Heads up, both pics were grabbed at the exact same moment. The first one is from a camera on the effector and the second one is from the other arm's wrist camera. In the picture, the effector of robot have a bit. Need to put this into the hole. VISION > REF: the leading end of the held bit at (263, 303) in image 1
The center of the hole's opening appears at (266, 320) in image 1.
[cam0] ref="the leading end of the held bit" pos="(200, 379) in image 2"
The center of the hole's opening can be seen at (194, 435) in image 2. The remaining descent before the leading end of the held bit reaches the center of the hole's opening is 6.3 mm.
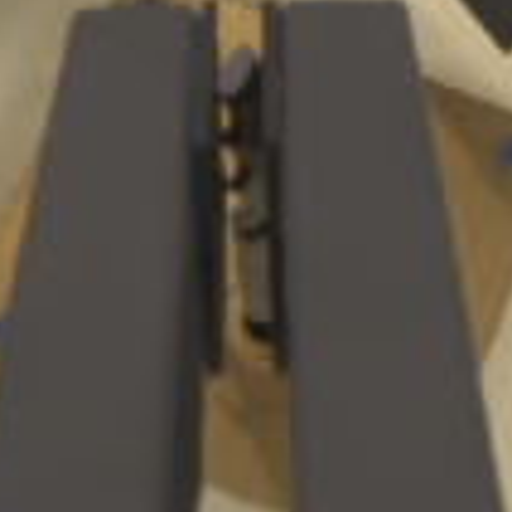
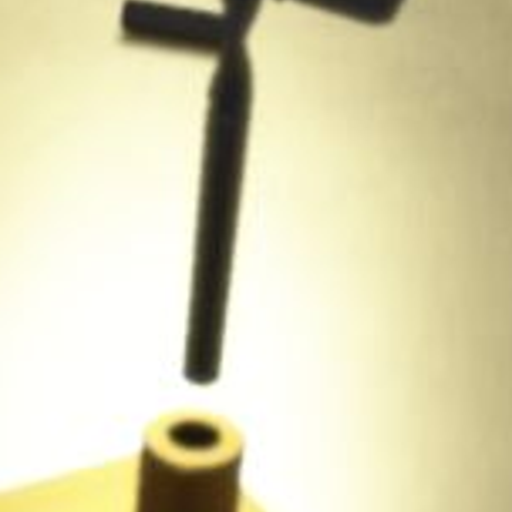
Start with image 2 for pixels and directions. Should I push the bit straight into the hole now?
Yes. It's lined up and straight, so guide it straight in.
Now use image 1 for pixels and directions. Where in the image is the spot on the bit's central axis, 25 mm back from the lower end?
(253, 226)
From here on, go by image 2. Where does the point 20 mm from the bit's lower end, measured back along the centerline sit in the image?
(221, 180)
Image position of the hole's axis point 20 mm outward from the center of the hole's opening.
(213, 244)
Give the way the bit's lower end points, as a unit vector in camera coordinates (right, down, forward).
[-0.11, 0.88, 0.46]
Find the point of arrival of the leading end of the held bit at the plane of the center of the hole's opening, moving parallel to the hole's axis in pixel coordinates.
(194, 436)
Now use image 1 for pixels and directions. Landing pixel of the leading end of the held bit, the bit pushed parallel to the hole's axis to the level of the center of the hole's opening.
(265, 319)
